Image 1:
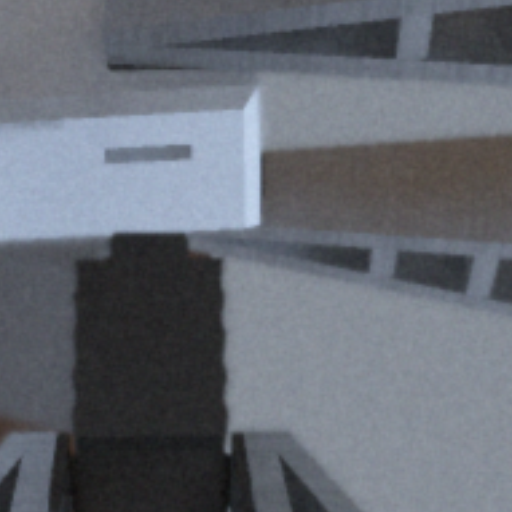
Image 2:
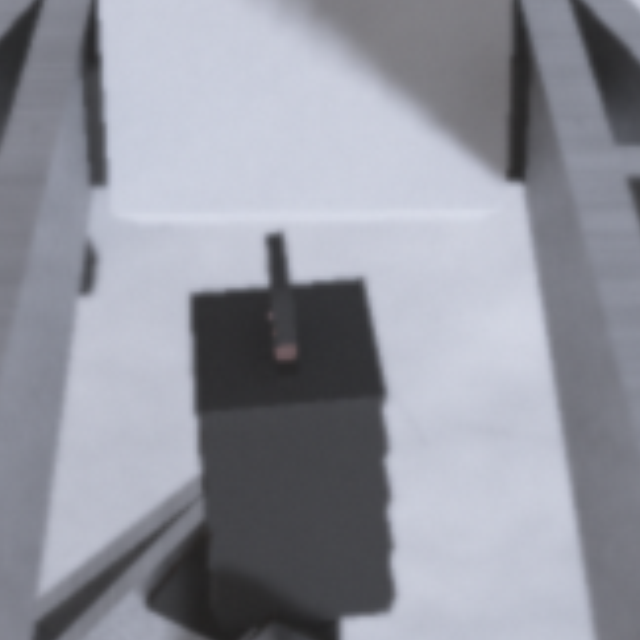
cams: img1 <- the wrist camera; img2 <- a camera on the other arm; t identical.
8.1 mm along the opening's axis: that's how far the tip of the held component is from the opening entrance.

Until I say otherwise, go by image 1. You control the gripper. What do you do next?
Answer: Swing the held component's back end 2° closer to the camera, pivoting on its leading end. Roll it 4° counterclockwise, as seen from its back end. Shift the held component 1.8 mm closer to the camera. Then guide it straight in.
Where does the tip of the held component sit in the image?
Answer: (148, 235)
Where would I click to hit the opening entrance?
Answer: (147, 154)
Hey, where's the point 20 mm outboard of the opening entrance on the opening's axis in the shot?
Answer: (148, 335)
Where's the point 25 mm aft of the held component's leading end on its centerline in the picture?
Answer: (150, 481)
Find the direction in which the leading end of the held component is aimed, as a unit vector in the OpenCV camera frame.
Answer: [0.00, -0.92, 0.39]
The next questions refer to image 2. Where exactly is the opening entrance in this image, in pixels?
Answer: (246, 143)
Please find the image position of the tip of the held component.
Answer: (278, 259)
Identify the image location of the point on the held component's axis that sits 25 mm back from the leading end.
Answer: (300, 581)
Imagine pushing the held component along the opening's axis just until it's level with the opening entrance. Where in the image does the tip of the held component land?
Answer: (276, 143)
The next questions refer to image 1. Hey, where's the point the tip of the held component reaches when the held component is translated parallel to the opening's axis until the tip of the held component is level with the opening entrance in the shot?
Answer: (148, 165)
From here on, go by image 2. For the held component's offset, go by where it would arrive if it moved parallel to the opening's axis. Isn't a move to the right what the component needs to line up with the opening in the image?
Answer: No
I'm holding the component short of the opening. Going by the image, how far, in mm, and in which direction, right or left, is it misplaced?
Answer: 1.8 mm, right
